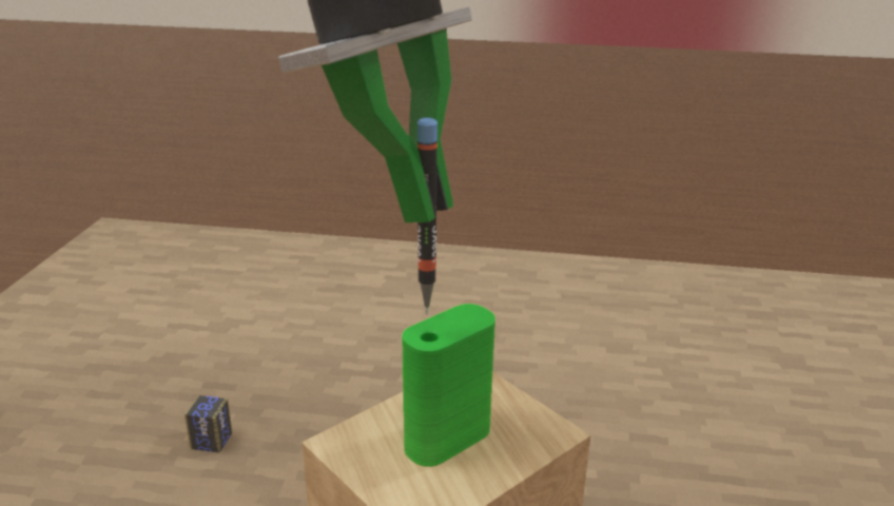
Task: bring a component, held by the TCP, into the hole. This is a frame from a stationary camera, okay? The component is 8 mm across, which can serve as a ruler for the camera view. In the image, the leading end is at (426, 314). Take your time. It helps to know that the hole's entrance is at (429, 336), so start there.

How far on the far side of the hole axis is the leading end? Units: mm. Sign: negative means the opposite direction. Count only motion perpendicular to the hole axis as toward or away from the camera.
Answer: 0.7

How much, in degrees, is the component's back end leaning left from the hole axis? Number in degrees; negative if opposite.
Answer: 0

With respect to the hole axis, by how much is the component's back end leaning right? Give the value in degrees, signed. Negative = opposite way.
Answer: 0

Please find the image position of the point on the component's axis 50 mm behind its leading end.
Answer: (427, 214)

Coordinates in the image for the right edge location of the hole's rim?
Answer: (438, 336)

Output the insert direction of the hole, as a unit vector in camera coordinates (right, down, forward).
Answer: [-0.01, 0.89, 0.45]

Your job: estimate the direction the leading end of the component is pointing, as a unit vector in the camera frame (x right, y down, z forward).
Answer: [-0.01, 0.89, 0.45]

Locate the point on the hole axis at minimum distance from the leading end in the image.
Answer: (429, 315)

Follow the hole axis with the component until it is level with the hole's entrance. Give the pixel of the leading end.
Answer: (426, 335)
